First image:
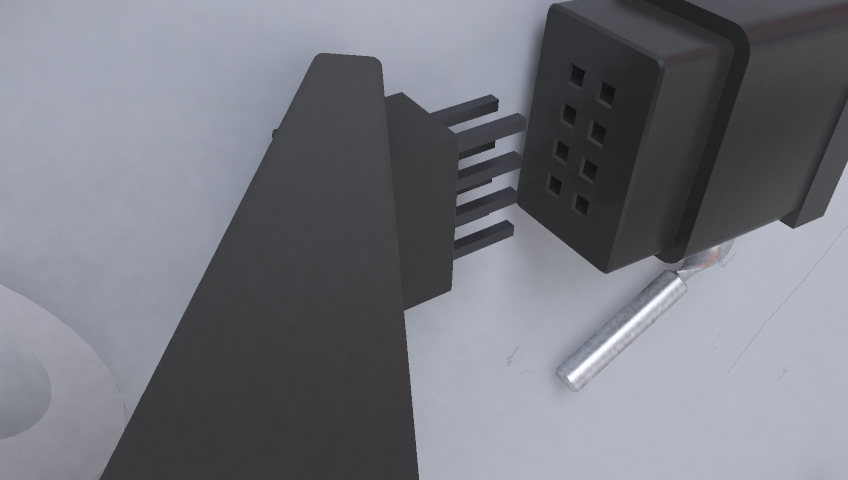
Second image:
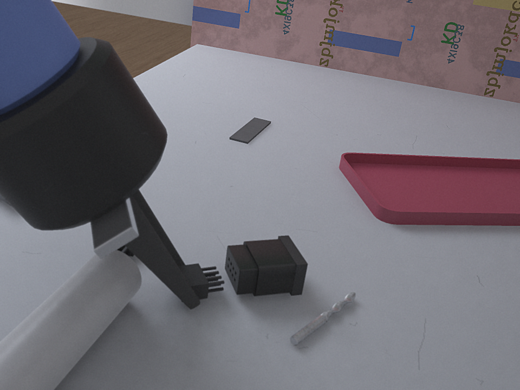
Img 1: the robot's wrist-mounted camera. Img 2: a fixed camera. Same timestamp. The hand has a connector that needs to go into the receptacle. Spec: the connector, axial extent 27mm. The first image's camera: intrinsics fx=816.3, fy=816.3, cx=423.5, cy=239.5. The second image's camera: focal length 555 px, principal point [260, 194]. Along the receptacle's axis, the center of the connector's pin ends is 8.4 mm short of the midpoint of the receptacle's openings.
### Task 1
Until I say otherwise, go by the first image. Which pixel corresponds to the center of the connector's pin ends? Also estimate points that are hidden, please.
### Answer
[502, 167]
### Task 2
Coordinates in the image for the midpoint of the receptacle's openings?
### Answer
[577, 143]
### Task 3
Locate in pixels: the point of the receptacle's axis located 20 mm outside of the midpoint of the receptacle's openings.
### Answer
[442, 182]
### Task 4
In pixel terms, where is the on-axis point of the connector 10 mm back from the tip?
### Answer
[434, 191]
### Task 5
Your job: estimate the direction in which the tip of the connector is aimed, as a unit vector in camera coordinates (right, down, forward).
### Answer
[0.84, -0.33, 0.44]
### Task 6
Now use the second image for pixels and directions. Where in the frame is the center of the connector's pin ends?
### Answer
[219, 278]
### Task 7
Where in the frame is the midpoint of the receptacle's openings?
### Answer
[231, 269]
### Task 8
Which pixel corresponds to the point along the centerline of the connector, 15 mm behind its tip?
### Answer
[196, 281]
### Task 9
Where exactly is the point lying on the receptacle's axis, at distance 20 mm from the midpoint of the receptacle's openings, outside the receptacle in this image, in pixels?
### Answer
[200, 272]
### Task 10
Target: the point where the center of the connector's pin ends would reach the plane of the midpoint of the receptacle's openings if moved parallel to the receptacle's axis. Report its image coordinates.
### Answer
[232, 276]
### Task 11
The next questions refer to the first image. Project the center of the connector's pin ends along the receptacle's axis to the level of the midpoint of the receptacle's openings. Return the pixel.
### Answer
[554, 151]
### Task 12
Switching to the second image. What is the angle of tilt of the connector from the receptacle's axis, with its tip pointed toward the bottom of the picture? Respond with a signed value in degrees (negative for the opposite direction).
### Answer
-2.7
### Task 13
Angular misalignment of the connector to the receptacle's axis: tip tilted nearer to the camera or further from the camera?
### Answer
Further
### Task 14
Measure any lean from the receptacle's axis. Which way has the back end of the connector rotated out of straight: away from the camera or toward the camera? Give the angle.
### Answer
Toward the camera, 3.3°
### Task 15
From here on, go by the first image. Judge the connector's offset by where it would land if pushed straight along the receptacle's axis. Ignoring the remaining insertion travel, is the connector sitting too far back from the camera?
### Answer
Yes.
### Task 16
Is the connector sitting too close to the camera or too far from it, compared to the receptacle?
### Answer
Too far
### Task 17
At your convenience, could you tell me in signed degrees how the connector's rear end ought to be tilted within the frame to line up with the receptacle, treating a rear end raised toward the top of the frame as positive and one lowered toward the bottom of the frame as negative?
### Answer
+3.2°
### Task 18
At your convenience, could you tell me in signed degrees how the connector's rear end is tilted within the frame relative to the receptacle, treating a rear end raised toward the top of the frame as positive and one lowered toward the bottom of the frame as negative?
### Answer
-3.2°
